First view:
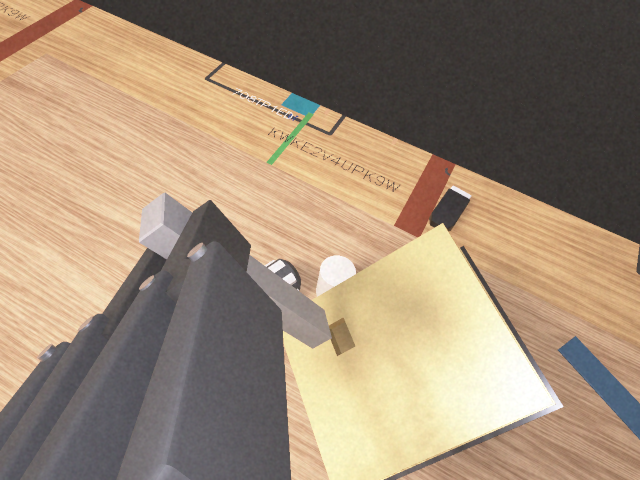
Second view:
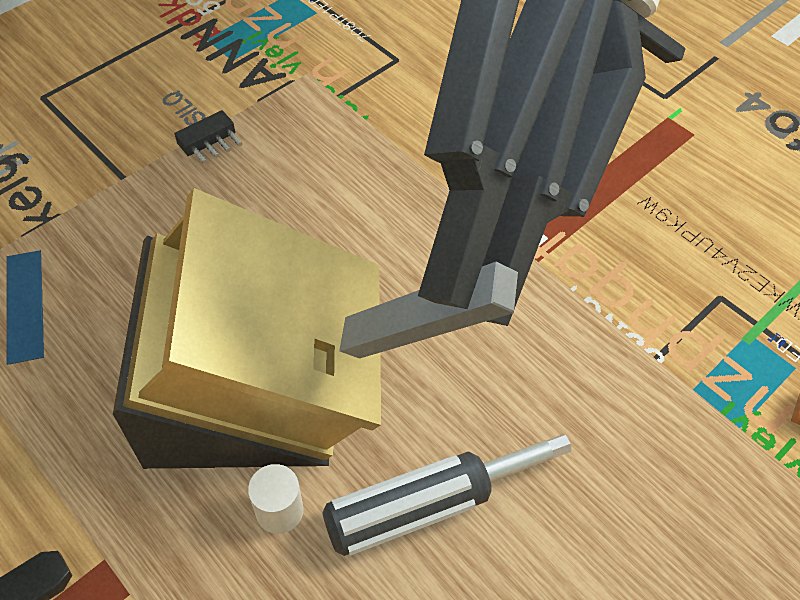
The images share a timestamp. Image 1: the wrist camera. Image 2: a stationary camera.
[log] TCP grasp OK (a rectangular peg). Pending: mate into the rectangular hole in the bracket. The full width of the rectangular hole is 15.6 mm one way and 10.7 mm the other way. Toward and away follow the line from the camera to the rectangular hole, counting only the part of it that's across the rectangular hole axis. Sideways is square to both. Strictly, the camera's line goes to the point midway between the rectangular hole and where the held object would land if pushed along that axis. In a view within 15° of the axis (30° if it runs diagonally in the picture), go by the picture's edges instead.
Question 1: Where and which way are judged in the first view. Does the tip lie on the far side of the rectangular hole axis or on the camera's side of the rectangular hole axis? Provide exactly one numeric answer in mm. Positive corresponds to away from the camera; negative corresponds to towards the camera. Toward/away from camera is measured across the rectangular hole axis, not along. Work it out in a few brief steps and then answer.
The first view: tip at (319, 329), rectangular hole at (340, 336)
The second view: tip at (351, 338), rectangular hole at (324, 357)
Let g be the gap along the axis, d the offset away from the first view's camera, and s the offset downward in the first view
s ≈ -0.3 mm
In the first view it looks 9.8 mm out along the axis: 0.44 g + 0.9 d = 9.8
In the second view it looks 14.0 mm out along the axis: 0.68 g + 0.73 s = 14.0
Solving: g = 20.9 mm, d = 0.7 mm
Final answer: +0.7

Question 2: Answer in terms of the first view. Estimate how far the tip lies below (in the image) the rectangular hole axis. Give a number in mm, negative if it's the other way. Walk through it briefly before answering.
Tip at (319, 329), rectangular hole at (340, 336)
Gap along the axis ≈ 20.9 mm
Pushed straight in, it lands at (339, 335)
Its miss has a component of 0.6 px up in the image
Scale that way ≈ 2.09 px/mm
Offset = 0.6 / 2.09 = 0.3 mm
Final answer: -0.3

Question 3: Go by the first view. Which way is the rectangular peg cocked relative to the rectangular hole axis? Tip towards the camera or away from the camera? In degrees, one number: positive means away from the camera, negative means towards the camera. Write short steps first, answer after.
Tip at (319, 329)
50 mm back along its center line: (246, 280)
If it were straight, that would be at (255, 309)
The difference has a component of 20.9 px away from the camera
At about 2.16 px/mm, that's 20.9 / 2.16 = 9.7 mm
Its tail end leans asin(9.7 / 50) = 11° that way, so its tip points towards the camera
Final answer: -11
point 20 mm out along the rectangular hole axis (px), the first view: (321, 330)
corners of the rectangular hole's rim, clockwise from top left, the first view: (325, 327), (343, 317), (355, 346), (337, 356)
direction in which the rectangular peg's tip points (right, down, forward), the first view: [0.55, 0.50, 0.67]
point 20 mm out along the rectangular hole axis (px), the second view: (349, 337)
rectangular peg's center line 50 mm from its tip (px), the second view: (424, 313)
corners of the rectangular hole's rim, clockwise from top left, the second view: (314, 338), (334, 345), (334, 376), (313, 369)
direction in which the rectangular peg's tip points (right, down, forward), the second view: [-0.59, 0.22, 0.78]
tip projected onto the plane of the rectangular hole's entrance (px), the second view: (324, 358)
